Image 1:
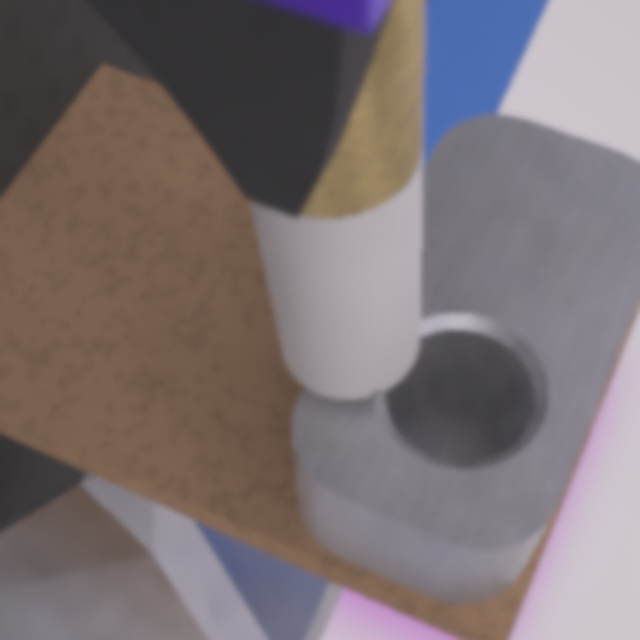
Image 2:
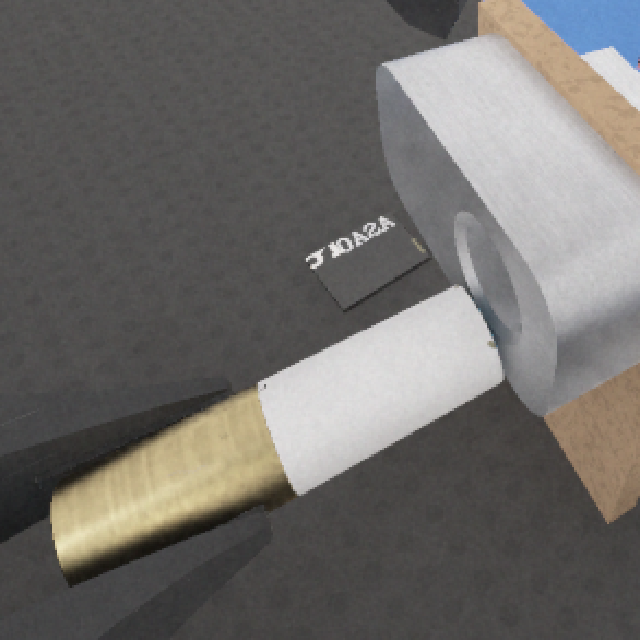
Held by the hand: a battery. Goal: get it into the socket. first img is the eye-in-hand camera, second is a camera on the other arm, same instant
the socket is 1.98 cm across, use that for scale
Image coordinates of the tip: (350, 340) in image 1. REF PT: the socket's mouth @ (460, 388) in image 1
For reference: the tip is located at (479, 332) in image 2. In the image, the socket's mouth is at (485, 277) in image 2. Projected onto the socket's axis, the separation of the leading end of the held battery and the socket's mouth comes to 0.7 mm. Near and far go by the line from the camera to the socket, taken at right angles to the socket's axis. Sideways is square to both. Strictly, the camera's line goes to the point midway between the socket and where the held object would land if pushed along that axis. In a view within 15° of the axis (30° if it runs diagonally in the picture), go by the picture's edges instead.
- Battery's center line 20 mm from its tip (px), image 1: (341, 246)
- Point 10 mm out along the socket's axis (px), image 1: (469, 349)
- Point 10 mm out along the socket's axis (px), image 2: (429, 302)
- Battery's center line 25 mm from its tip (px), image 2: (345, 402)
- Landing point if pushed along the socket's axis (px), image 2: (483, 330)
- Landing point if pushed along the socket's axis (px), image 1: (350, 343)
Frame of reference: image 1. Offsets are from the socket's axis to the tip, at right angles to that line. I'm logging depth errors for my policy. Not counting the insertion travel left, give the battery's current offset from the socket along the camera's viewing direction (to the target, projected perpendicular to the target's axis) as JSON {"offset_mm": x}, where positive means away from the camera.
{"offset_mm": 5}
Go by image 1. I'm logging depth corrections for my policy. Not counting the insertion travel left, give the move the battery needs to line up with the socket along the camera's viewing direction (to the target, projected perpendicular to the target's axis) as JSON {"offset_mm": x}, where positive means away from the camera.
{"offset_mm": -5}
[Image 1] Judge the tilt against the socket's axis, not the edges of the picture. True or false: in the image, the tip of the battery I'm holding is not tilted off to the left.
True
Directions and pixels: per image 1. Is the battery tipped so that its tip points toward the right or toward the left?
Its tip points toward the right.
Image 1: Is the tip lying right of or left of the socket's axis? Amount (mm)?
15 mm left
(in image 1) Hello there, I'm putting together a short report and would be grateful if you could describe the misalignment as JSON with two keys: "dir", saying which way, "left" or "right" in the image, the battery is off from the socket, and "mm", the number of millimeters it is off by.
{"dir": "left", "mm": 15}
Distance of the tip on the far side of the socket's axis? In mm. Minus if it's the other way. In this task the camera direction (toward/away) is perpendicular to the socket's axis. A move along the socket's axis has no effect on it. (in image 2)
14
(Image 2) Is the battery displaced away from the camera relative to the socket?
Yes
